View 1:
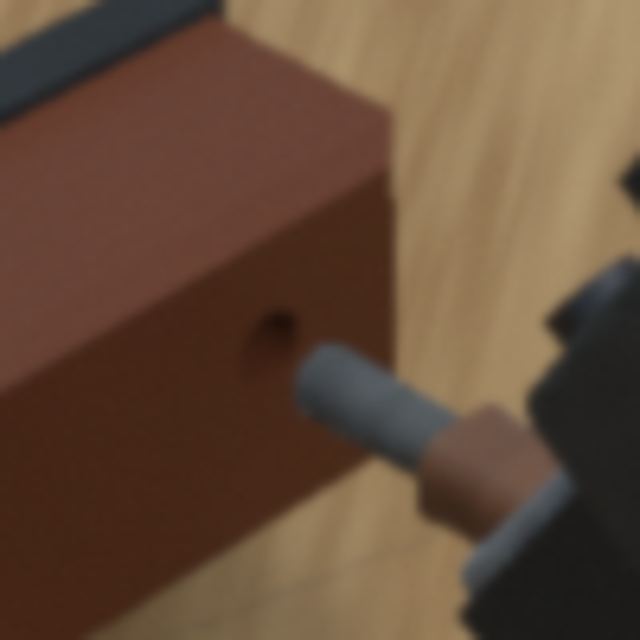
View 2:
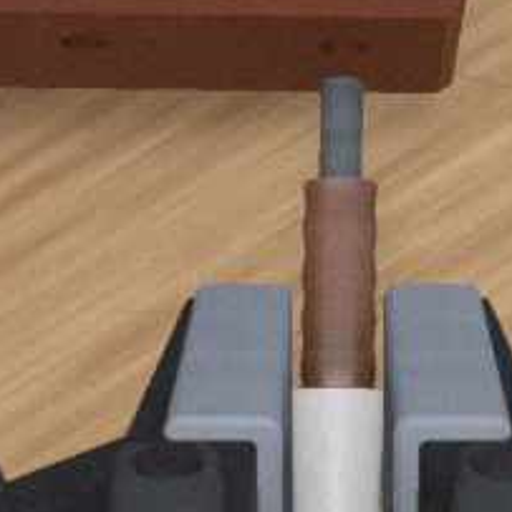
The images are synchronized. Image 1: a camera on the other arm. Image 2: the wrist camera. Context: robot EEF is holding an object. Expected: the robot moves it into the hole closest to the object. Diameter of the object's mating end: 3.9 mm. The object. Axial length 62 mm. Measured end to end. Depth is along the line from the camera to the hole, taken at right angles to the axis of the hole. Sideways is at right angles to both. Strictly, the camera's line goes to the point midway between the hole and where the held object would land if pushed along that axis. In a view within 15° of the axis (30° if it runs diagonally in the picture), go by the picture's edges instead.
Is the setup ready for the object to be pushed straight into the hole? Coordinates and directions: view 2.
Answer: Yes. It's lined up and straight, so guide it straight in.
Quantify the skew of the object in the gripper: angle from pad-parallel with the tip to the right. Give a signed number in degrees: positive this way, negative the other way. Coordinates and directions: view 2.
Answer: 1
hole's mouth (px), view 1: [269, 348]
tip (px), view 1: [319, 378]
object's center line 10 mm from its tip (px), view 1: [463, 463]
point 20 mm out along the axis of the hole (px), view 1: [558, 518]
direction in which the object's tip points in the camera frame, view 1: [-0.70, -0.28, 0.66]
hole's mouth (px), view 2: [342, 47]
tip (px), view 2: [341, 84]
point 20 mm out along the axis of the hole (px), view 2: [339, 255]
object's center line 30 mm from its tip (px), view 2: [337, 407]
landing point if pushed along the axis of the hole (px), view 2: [342, 47]
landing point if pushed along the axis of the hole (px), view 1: [269, 348]
